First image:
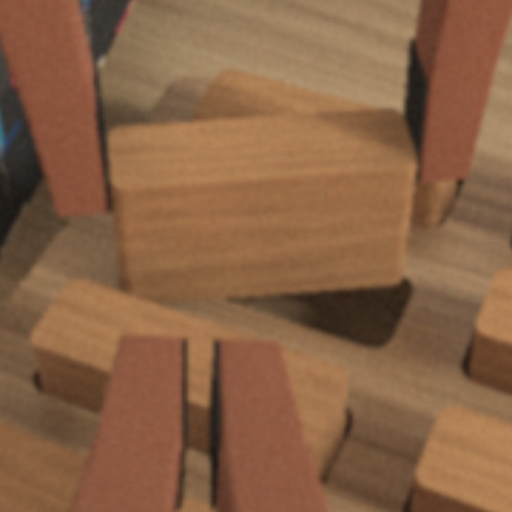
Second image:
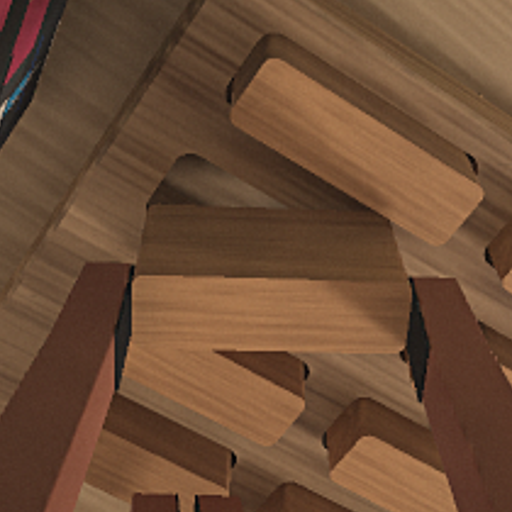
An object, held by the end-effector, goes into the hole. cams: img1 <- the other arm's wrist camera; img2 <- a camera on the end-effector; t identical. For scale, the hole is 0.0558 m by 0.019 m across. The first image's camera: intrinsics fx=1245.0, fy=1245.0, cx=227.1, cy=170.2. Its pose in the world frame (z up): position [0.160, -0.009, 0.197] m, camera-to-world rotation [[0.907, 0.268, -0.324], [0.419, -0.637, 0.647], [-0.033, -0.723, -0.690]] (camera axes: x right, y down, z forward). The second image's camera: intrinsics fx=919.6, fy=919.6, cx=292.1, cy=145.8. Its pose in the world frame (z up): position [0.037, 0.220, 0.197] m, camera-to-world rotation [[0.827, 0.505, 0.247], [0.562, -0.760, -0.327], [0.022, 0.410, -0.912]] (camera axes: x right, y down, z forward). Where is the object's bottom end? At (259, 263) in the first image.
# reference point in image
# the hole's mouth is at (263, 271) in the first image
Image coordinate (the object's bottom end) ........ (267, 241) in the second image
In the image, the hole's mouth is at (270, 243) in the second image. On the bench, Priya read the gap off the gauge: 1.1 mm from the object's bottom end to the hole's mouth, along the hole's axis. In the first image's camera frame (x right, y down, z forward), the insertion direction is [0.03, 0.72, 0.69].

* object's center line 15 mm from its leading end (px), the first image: (259, 206)
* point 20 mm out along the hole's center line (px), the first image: (261, 196)
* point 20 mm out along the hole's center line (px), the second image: (270, 293)
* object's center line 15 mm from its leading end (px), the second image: (269, 276)
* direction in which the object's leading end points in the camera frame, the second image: [-0.05, -0.39, 0.92]
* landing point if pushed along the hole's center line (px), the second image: (267, 238)
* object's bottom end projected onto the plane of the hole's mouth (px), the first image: (259, 267)

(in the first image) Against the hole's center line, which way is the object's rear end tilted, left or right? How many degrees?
1.5 degrees right

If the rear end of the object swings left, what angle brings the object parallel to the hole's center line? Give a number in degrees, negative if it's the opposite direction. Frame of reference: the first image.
1.5

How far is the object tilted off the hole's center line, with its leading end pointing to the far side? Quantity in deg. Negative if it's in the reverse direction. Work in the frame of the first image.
-1.6

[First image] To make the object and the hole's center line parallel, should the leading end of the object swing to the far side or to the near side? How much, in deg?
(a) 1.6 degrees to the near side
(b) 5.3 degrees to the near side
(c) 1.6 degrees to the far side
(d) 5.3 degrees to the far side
c

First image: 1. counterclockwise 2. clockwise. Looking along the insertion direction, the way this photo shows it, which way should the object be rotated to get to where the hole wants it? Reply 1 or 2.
2

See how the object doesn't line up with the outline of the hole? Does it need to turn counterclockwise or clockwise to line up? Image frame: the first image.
clockwise

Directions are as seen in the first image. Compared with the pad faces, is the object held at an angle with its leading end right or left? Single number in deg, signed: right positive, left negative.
-1.6
